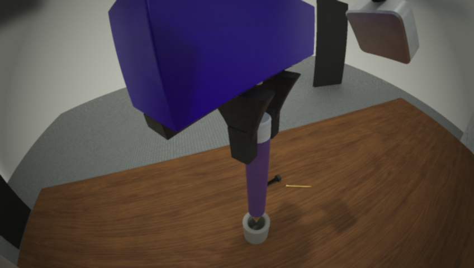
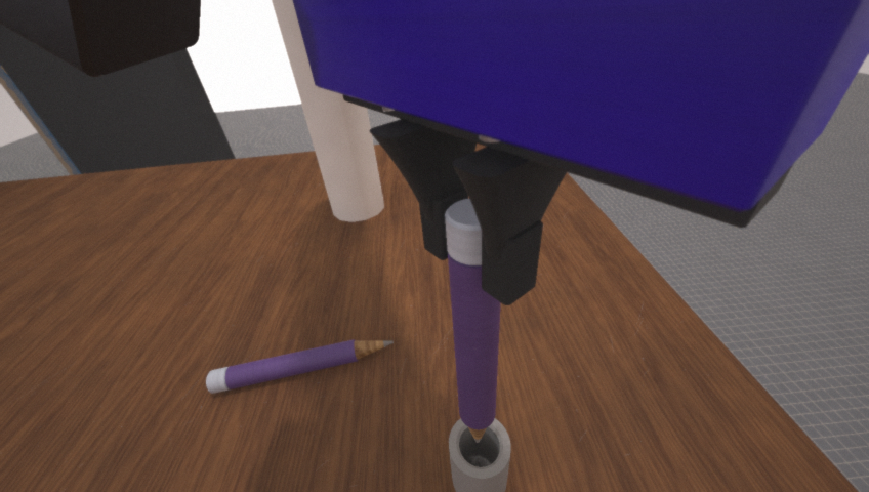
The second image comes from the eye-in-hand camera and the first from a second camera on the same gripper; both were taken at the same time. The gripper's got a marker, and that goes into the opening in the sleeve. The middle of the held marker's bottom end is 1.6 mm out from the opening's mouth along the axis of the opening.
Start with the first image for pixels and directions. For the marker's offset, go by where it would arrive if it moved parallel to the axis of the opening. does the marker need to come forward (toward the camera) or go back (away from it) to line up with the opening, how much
back, 1.0 mm
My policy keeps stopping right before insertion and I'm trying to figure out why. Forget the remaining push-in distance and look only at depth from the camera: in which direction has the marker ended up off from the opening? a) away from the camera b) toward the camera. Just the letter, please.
b
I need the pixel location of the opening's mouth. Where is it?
[256, 221]
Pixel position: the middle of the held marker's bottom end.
[256, 221]
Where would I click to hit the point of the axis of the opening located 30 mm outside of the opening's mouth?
[256, 209]
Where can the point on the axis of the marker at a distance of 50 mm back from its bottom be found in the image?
[256, 200]
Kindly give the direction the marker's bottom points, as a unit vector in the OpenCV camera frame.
[0.08, 0.80, 0.59]
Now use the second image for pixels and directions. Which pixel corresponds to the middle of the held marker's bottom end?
[477, 441]
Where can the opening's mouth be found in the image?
[479, 443]
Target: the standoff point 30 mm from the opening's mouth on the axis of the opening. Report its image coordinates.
[479, 413]
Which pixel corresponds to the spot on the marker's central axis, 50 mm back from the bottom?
[476, 386]
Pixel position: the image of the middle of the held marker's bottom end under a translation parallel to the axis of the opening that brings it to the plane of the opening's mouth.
[477, 442]
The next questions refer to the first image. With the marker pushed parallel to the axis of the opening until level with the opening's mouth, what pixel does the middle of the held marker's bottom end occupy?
[256, 222]
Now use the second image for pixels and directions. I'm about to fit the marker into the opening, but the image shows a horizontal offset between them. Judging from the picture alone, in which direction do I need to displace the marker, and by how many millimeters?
Right, 0.9 mm.
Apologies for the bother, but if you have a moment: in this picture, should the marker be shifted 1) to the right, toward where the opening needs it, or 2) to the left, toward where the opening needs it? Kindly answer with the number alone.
1
